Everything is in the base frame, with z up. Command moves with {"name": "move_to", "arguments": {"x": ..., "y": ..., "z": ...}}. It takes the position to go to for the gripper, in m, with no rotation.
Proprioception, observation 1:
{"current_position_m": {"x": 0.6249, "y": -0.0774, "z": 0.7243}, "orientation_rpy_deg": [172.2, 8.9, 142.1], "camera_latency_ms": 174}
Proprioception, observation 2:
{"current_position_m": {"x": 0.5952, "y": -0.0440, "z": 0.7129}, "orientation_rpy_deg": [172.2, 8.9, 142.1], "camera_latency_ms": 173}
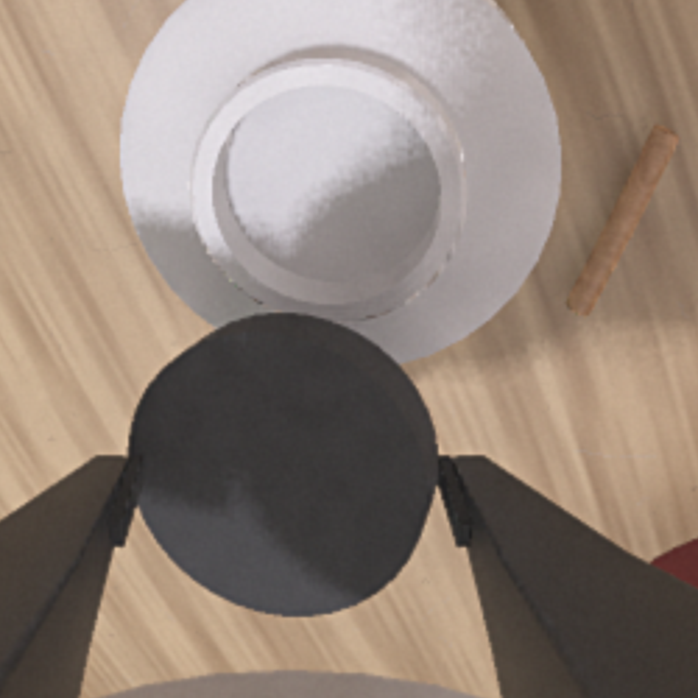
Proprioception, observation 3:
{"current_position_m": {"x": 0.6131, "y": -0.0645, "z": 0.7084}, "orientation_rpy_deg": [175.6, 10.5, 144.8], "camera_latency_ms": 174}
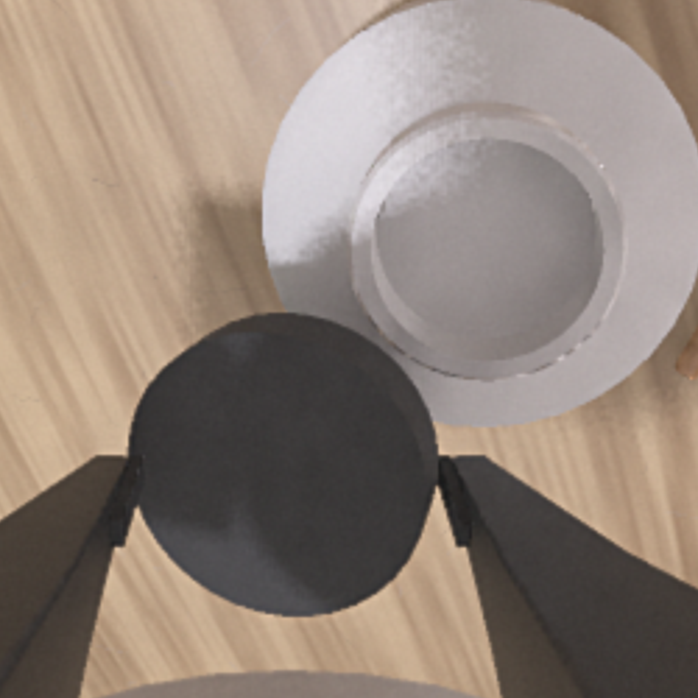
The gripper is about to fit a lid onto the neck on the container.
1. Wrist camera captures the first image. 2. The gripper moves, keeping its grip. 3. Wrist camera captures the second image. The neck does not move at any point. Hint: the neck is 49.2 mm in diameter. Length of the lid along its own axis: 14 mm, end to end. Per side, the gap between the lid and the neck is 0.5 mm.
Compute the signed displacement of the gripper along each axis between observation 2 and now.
{"x": 0.0179, "y": -0.0205, "z": -0.0045}
